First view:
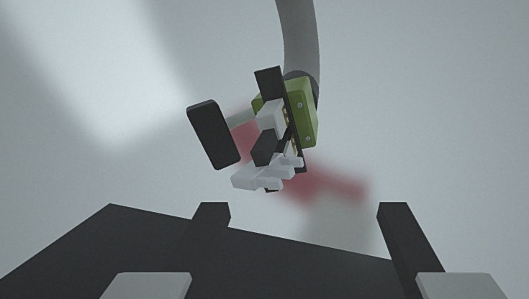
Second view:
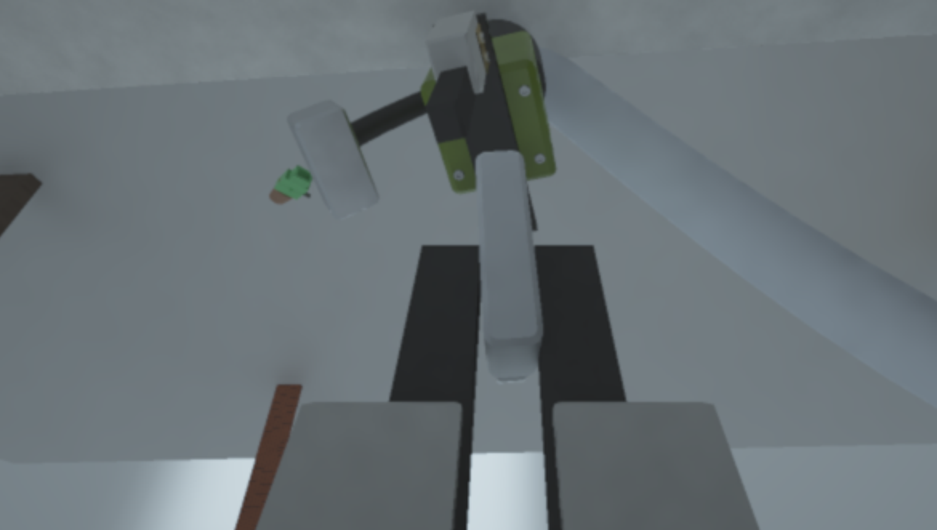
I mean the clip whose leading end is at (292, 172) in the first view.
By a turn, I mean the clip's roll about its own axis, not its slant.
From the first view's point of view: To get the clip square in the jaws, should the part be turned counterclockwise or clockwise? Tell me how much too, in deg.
counterclockwise, 4°

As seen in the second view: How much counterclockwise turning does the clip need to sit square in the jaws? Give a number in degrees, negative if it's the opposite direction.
-4

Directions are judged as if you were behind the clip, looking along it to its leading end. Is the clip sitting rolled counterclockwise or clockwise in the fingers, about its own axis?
counterclockwise

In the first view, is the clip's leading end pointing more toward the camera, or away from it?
toward
